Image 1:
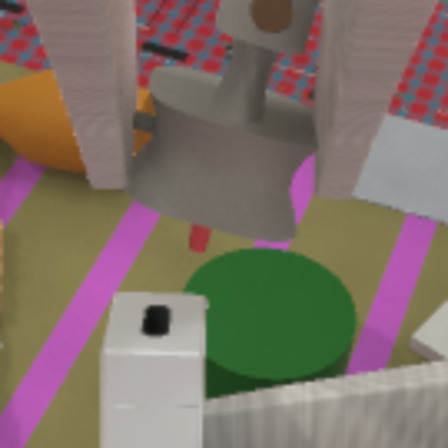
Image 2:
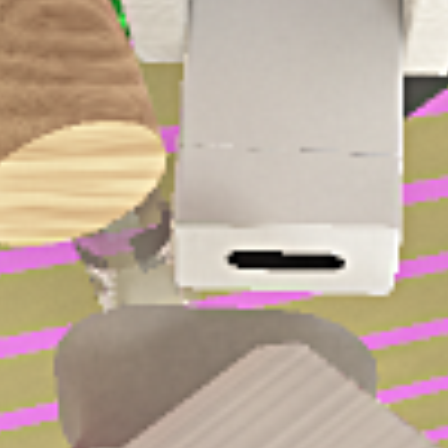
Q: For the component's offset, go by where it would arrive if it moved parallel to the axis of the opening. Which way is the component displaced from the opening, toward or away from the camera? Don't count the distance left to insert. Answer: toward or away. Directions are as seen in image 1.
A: away
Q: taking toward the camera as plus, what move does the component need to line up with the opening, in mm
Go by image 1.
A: +4.8 mm
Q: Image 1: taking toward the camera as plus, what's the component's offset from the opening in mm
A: -4.8 mm
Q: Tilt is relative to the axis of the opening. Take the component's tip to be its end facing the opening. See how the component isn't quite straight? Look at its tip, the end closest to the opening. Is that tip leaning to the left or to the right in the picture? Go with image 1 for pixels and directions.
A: Left
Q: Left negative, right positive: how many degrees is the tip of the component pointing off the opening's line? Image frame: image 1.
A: -14°
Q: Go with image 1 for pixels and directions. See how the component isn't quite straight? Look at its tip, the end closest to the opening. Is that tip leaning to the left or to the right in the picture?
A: Left
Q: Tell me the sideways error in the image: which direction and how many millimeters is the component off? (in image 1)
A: Right, 5.1 mm
